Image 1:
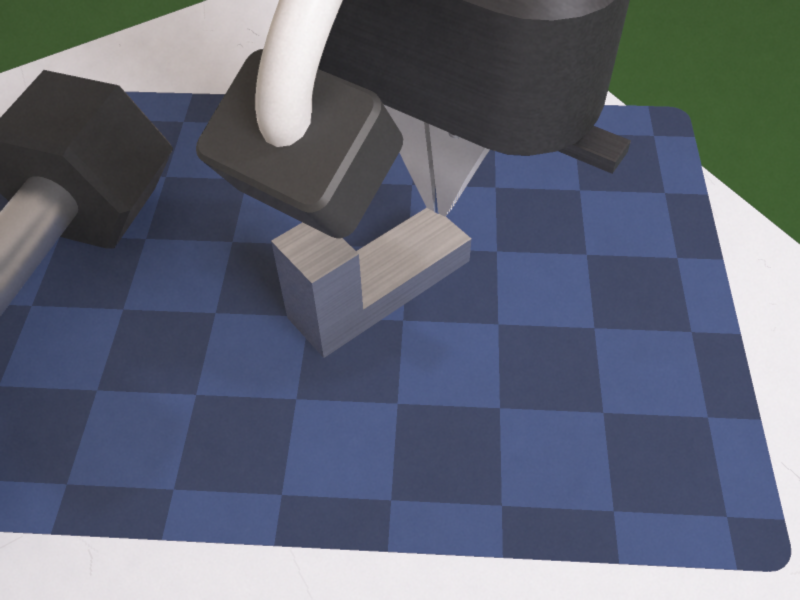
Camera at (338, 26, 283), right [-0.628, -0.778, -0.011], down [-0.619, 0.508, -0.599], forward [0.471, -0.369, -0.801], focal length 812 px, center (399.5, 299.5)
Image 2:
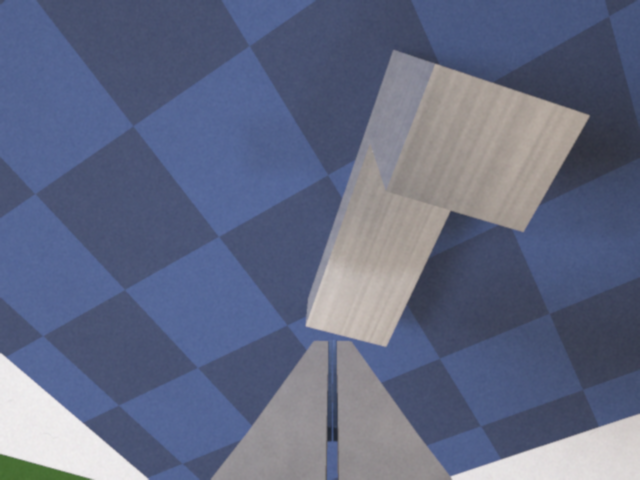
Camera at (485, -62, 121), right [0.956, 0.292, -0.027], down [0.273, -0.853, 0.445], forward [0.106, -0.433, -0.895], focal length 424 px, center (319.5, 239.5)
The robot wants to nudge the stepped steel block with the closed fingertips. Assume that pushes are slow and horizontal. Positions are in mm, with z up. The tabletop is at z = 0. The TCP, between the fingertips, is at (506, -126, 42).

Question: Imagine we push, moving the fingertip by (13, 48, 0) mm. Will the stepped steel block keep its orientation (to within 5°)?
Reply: Yes

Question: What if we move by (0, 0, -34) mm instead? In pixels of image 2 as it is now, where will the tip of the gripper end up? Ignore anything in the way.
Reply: (332, 272)

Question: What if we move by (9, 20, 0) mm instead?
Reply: (399, 291)

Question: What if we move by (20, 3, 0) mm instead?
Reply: (416, 358)

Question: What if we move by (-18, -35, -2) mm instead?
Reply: (232, 420)

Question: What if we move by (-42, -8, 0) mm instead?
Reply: (154, 327)
